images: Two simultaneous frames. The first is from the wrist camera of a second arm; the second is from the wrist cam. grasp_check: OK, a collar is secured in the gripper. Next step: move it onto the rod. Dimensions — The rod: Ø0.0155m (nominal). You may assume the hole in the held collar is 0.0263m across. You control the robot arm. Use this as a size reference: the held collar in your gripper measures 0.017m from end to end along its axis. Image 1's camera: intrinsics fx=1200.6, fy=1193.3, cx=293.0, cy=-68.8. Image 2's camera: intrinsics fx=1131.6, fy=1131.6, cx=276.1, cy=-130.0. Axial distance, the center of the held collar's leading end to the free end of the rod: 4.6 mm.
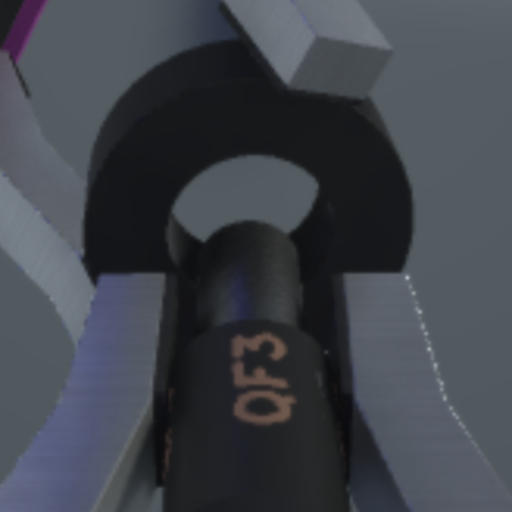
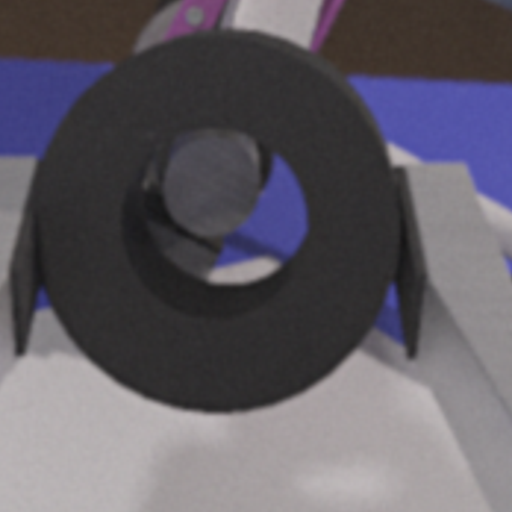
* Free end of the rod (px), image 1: [248, 262]
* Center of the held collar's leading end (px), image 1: [251, 231]
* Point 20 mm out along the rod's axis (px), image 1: [245, 189]
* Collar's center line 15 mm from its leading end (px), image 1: [243, 186]
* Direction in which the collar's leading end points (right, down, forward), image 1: [0.12, 0.27, -0.96]
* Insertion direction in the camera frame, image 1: [0.06, 0.37, -0.93]
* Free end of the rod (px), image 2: [212, 186]
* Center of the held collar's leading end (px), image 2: [227, 196]
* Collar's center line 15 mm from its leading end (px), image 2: [214, 220]
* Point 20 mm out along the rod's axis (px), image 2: [210, 216]
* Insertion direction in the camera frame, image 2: [-0.04, 0.07, 1.00]
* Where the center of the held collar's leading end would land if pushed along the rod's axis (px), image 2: [227, 190]
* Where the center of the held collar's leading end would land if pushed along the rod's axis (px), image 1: [252, 249]
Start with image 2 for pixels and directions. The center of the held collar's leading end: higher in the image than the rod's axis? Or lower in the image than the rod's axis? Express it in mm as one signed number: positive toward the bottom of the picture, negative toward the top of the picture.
1
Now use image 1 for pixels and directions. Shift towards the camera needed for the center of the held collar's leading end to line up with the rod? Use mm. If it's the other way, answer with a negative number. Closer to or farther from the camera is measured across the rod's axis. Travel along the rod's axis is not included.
-2
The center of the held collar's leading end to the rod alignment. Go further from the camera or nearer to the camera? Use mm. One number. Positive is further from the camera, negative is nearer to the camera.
2
